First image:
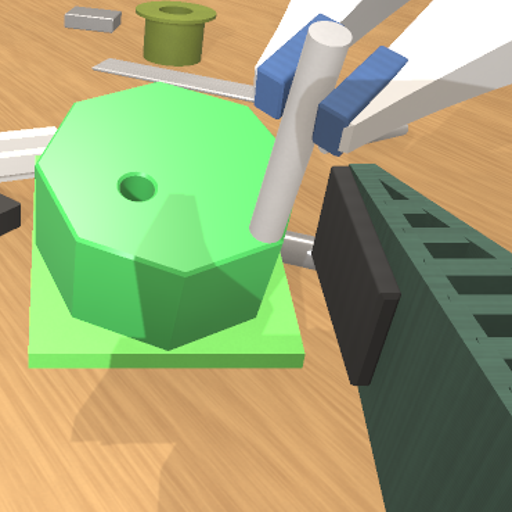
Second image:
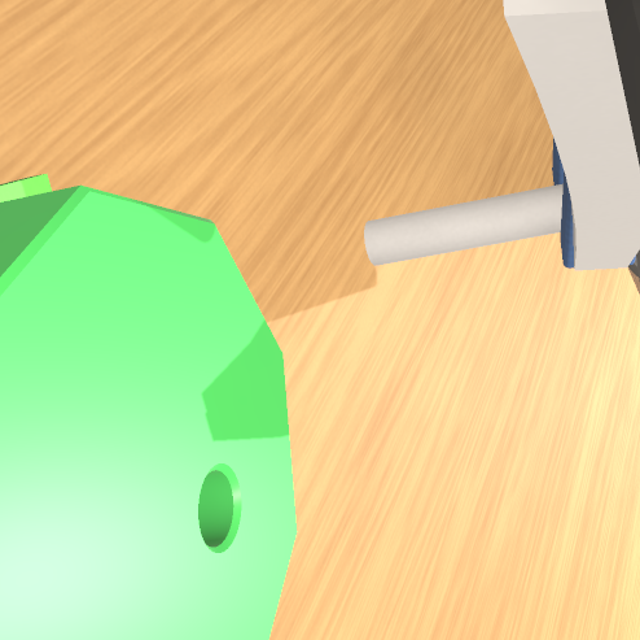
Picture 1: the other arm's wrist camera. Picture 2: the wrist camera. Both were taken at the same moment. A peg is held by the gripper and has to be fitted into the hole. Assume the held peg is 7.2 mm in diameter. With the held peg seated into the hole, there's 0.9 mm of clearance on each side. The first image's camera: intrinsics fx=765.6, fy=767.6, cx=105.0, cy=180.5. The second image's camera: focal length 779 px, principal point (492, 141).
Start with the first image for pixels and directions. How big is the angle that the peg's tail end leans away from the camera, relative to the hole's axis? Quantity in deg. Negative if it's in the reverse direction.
0

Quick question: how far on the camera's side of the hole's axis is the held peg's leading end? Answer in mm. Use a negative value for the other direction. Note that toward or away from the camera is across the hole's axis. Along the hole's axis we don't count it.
22

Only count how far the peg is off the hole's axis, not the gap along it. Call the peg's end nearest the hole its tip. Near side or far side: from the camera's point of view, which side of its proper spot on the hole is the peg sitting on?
Near side

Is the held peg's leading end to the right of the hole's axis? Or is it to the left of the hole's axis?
right

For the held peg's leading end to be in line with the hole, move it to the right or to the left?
left

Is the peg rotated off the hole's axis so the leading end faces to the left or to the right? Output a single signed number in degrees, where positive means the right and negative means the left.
0
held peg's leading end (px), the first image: (266, 230)
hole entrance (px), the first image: (137, 186)
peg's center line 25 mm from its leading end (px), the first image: (293, 145)
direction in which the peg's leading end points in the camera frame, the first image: [-0.06, 0.69, 0.72]
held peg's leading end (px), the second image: (372, 243)
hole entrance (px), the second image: (220, 507)
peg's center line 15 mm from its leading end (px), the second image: (462, 226)
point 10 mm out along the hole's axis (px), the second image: (292, 497)
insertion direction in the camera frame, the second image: [-0.97, 0.20, 0.15]
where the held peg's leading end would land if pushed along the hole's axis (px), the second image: (266, 263)
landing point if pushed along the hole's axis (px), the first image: (249, 281)
